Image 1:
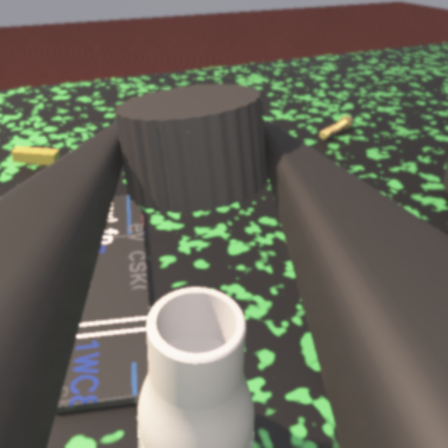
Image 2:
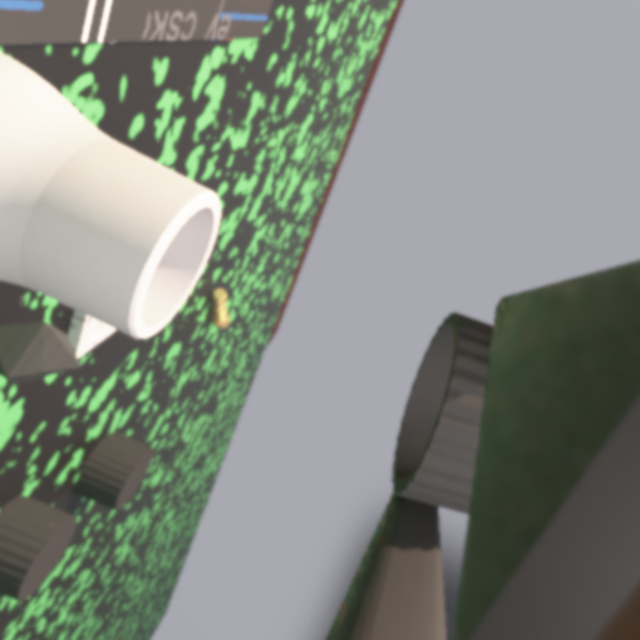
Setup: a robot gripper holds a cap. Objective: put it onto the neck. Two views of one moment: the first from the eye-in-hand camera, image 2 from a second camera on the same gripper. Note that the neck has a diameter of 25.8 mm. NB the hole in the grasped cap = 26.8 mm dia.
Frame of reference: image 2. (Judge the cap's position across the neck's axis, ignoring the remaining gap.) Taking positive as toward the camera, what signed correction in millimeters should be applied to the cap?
-4 mm
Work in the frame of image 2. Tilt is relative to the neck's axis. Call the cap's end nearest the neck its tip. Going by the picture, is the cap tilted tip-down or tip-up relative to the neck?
tip-down
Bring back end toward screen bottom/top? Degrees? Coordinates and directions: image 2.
Toward screen bottom, 9°
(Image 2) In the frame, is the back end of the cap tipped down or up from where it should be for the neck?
up
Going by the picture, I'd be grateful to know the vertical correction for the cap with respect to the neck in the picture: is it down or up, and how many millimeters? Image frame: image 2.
Up, 2 mm
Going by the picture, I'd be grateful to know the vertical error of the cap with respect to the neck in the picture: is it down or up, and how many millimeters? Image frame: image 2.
Down, 2 mm
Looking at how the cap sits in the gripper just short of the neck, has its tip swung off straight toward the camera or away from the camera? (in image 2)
Its tip has swung 3° toward the camera.
